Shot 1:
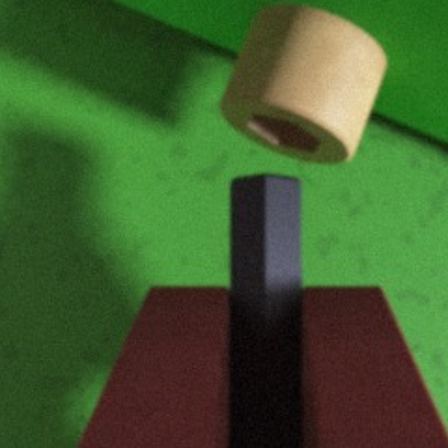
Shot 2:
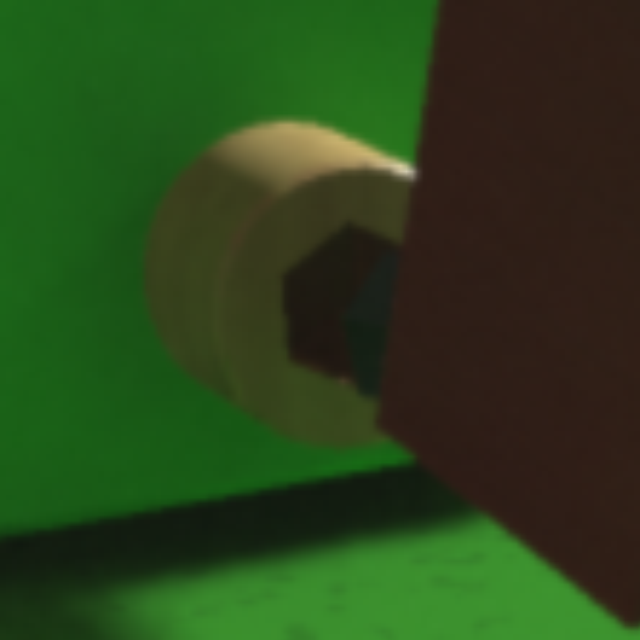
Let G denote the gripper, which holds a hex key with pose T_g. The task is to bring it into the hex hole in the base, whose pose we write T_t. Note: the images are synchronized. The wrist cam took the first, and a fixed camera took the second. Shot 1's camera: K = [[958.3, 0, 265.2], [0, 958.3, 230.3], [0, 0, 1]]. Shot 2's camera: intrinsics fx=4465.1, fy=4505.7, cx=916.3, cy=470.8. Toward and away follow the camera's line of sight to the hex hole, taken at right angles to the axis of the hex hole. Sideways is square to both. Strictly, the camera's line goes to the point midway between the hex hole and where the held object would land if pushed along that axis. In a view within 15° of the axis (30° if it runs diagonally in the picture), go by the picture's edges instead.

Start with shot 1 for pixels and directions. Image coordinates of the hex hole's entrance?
(284,133)

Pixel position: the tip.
(265,181)

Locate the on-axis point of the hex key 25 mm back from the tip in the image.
(265,408)

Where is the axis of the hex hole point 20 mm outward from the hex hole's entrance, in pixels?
(220,296)

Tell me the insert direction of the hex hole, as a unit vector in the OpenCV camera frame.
[0.35, -0.91, 0.23]

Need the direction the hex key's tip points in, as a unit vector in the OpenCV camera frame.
[0.00, -0.98, 0.19]

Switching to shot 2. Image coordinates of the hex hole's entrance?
(355,306)

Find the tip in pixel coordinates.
(395,327)

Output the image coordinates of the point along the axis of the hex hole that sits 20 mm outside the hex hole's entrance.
(498,386)

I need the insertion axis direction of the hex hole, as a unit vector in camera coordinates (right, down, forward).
[-0.47, -0.23, 0.85]

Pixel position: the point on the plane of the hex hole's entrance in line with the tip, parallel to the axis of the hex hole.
(354,304)

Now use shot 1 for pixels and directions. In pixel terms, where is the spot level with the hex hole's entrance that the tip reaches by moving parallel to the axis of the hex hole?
(284,133)

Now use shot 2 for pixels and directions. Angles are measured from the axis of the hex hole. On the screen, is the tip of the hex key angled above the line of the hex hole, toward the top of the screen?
No

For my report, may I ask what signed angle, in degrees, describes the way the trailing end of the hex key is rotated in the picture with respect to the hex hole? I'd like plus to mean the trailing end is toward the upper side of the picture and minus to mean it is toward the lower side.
+13°

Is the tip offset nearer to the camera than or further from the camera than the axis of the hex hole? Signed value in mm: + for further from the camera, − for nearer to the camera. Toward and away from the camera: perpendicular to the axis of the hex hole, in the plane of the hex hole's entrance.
-0.1

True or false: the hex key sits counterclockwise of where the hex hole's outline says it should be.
True.

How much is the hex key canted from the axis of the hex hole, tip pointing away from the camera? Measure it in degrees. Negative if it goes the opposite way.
-17

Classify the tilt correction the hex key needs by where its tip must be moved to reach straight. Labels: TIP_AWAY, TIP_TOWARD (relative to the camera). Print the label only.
TIP_AWAY

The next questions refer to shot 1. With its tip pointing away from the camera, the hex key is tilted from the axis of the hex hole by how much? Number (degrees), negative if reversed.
-1

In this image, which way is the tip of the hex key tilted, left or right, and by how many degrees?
Left, 21 degrees

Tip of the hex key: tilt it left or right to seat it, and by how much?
Right by 21°
